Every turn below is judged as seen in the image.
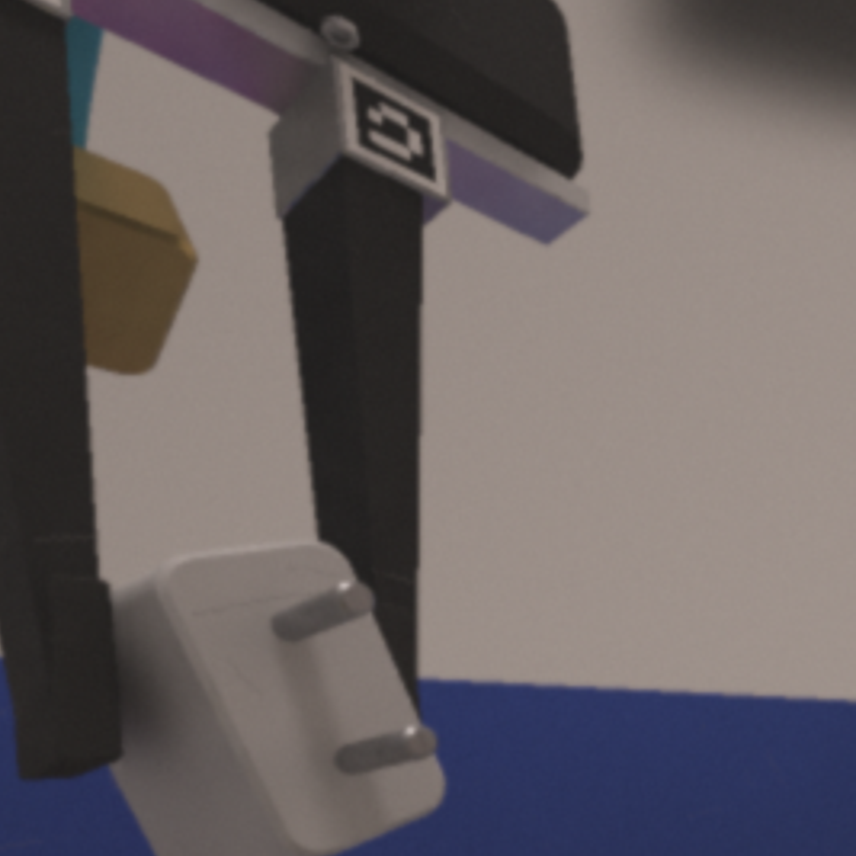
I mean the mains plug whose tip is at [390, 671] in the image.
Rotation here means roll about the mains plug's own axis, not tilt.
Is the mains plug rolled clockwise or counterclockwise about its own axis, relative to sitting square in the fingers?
counterclockwise
